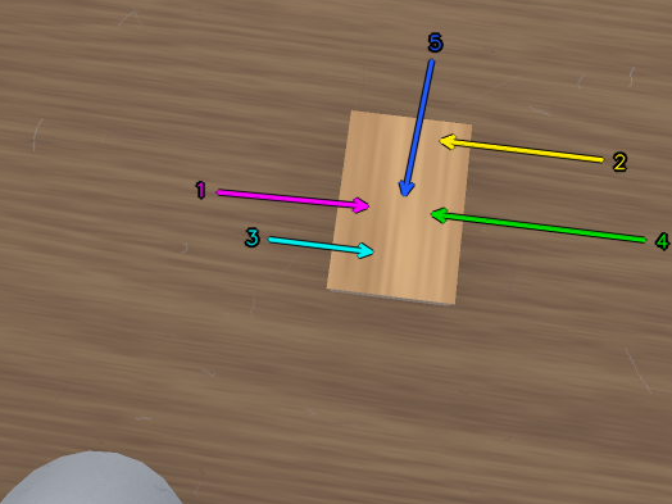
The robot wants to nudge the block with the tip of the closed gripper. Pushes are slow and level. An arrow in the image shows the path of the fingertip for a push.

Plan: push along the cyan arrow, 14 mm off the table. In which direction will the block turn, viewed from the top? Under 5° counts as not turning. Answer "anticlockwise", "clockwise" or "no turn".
anticlockwise

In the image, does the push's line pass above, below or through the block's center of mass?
Below it

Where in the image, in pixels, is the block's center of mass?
(400, 210)

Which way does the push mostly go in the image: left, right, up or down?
right
